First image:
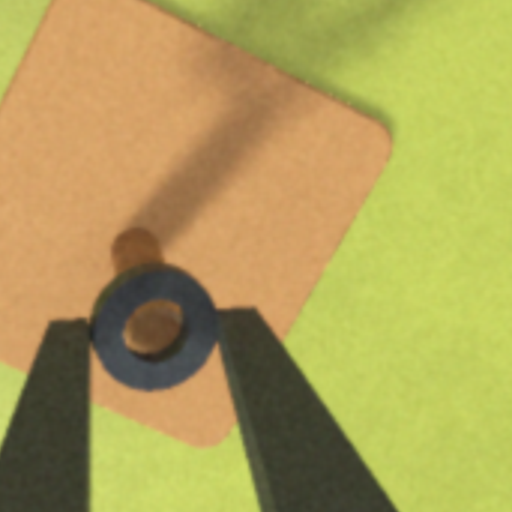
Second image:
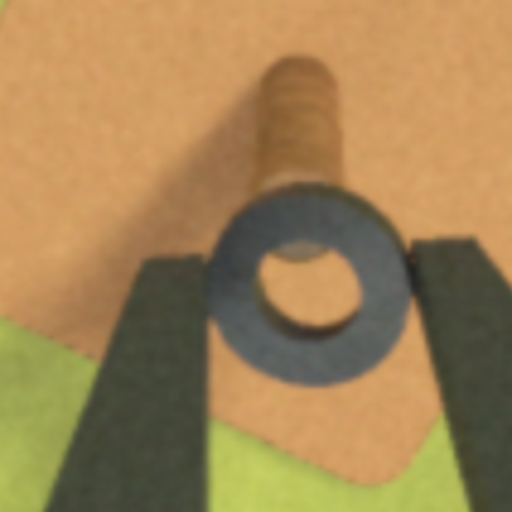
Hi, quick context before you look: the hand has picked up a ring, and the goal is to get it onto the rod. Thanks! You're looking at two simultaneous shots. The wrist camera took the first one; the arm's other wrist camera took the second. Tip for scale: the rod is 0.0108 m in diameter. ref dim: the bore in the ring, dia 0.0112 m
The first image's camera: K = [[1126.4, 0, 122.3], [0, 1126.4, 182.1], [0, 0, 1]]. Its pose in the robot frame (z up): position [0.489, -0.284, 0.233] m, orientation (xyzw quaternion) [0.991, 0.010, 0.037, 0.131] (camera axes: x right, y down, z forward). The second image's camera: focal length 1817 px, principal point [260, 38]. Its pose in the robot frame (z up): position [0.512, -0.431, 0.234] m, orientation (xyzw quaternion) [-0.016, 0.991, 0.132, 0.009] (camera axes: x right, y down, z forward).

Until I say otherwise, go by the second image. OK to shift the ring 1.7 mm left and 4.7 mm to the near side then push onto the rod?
Not yet. Tilt the ring's back end 9.7° right, pivoting on its leading end. Then make that move, and slide it straight on.
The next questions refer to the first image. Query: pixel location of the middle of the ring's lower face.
[150, 321]
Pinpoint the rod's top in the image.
[157, 337]
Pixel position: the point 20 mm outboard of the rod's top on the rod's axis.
[170, 386]
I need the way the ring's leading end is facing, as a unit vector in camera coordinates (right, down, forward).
[-0.24, -0.25, 0.94]
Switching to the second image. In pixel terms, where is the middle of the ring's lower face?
[313, 275]
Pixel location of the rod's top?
[297, 219]
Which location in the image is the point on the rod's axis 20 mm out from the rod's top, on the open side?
[296, 293]
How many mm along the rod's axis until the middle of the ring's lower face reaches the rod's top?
4.3 mm
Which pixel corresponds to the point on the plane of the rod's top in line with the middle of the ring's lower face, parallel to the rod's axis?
[313, 260]
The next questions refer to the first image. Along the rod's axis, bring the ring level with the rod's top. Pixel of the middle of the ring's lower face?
[147, 312]
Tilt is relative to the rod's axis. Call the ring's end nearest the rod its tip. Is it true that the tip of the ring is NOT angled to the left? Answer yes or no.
no
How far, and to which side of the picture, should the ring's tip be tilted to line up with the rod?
9.5° to the right
